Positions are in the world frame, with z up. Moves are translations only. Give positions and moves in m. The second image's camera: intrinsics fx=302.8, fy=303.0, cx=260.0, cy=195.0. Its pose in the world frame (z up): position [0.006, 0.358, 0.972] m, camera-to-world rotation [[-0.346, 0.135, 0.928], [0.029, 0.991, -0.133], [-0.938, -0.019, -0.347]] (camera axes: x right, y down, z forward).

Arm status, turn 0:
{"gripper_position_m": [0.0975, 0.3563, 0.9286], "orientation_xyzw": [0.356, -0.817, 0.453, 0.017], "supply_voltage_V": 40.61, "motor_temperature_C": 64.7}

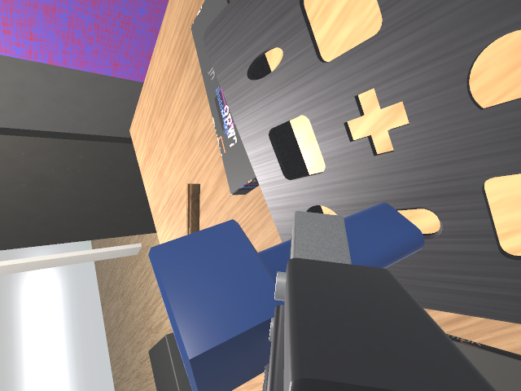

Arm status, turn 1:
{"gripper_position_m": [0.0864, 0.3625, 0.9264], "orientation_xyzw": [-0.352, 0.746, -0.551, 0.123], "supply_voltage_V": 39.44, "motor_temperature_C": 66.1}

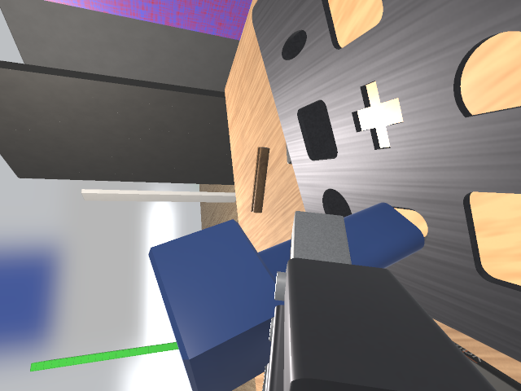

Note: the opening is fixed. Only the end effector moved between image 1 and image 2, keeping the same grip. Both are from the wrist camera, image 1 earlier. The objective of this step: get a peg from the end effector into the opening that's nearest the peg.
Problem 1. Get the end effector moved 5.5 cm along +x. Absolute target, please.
[0.1414, 0.3625, 0.9264]
